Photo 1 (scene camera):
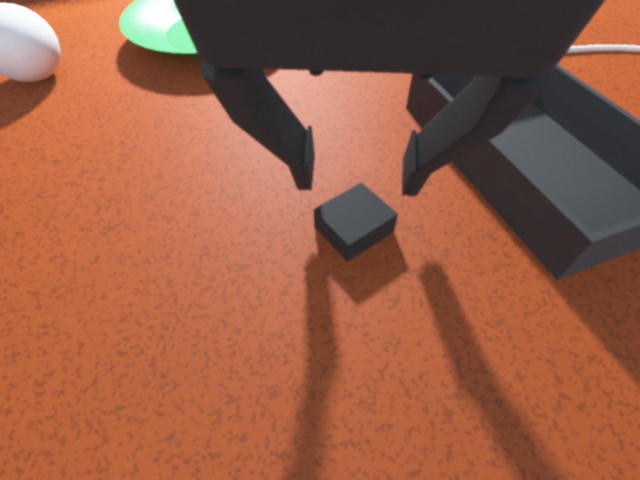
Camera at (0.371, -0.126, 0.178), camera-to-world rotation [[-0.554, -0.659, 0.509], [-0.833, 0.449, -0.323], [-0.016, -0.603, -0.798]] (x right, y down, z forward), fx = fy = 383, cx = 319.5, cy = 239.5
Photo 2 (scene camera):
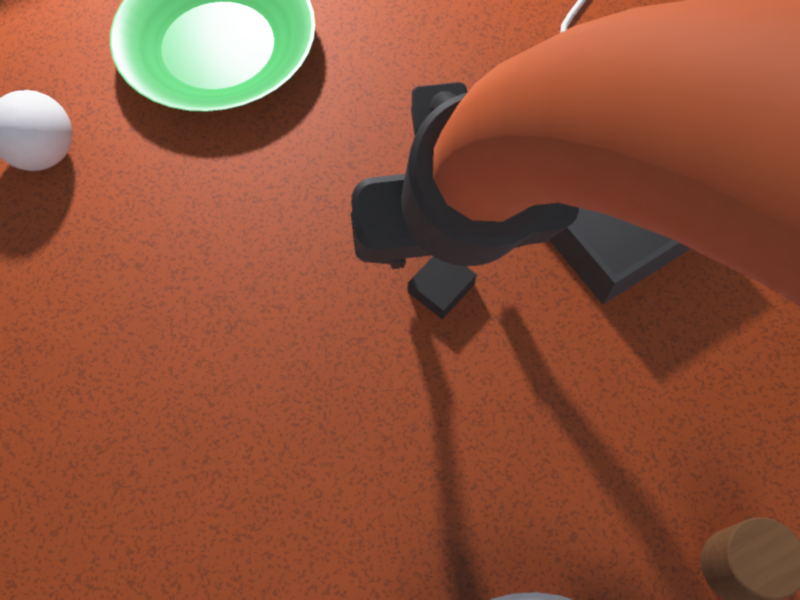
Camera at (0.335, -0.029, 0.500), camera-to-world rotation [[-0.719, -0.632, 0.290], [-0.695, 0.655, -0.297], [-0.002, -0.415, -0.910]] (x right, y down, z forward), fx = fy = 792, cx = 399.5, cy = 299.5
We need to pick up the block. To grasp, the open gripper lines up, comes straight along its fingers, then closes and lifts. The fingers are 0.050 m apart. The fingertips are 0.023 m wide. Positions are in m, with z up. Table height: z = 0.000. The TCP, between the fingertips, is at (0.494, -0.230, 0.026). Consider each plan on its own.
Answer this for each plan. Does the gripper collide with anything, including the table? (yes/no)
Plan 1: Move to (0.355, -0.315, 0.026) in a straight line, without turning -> yes
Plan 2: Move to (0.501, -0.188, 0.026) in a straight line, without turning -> no
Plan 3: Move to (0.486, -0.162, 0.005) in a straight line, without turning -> yes
